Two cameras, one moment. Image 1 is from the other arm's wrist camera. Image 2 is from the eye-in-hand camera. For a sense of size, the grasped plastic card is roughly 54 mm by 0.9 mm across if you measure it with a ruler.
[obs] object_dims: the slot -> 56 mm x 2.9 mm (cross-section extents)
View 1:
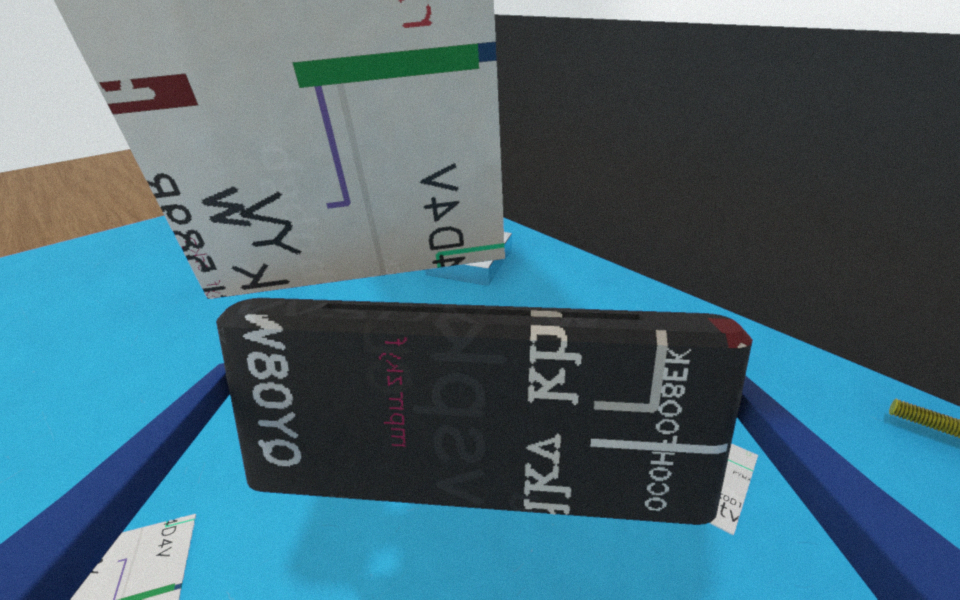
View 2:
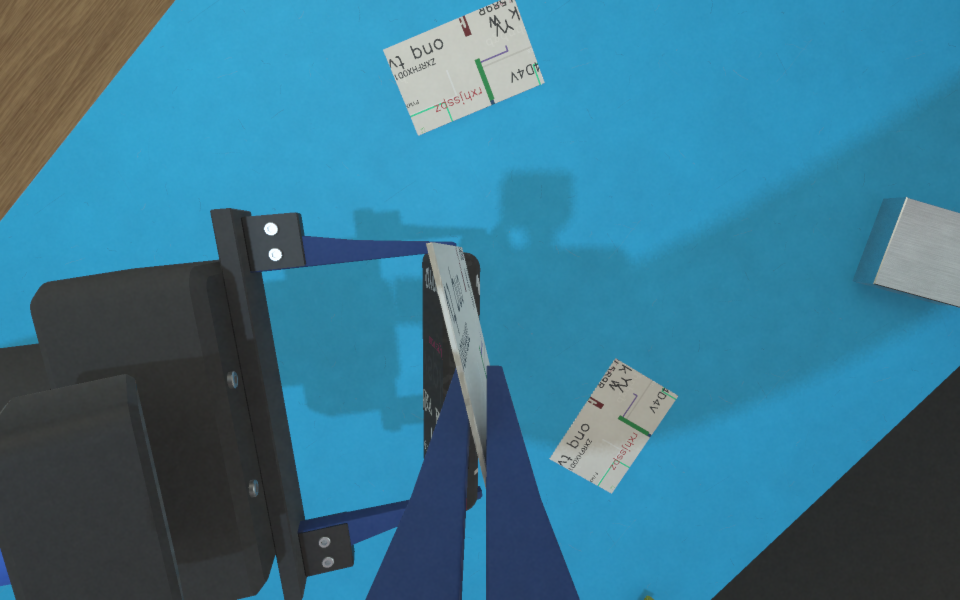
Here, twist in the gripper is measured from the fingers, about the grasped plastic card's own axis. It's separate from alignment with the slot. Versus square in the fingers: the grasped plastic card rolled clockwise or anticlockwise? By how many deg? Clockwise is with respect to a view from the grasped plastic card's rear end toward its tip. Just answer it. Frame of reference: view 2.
13° anticlockwise
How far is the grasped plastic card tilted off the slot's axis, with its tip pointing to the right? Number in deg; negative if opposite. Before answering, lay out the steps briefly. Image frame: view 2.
Tip at (480, 329)
50 mm back along its center line: (477, 366)
If it were straight, that would be at (547, 372)
The difference has a component of 66.5 px to the left
At about 4.2 px/mm, that's 66.5 / 4.2 = 15.8 mm
Its rear end leans asin(15.8 / 50) = 18° that way, so its tip points to the right
Answer: 18
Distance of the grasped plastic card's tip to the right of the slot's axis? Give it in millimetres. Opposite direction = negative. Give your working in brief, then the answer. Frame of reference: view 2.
Tip at (480, 329), slot at (465, 391)
Gap along the axis ≈ 4.5 mm
Pushed straight in, it lands at (475, 326)
Its miss has a component of 10.3 px to the right
Scale that way ≈ 2.87 px/mm
Offset = 10.3 / 2.87 = 3.6 mm
Answer: 3.6
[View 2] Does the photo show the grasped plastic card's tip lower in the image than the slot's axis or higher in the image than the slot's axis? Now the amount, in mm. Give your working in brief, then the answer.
Tip at (480, 329), slot at (465, 391)
Gap along the axis ≈ 4.5 mm
Pushed straight in, it lands at (475, 326)
Its miss has a component of 64.0 px toward the top of the picture
Scale that way ≈ 2.9 px/mm
Offset = 64.0 / 2.9 = 22.1 mm
Answer: 22.1 mm higher
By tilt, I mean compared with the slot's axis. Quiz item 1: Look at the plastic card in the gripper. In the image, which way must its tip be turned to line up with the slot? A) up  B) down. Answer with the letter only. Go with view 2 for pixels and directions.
A
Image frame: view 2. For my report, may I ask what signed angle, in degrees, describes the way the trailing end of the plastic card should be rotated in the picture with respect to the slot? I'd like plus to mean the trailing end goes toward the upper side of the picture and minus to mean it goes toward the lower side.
-2°
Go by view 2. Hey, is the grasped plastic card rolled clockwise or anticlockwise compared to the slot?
Anticlockwise
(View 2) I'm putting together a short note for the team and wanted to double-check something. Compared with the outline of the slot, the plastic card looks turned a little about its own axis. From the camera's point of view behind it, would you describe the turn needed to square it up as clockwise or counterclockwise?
Clockwise
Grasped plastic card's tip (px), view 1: (359, 277)
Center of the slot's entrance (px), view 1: (477, 311)
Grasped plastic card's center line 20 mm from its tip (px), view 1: (332, 173)
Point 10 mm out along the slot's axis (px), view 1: (477, 255)
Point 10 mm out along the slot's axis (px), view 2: (474, 401)
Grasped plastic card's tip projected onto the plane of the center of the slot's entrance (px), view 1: (361, 301)
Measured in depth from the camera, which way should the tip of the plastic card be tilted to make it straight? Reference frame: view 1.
Toward the camera
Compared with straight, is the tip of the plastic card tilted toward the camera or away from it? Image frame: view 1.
The tip is tilted 18° away from the camera.
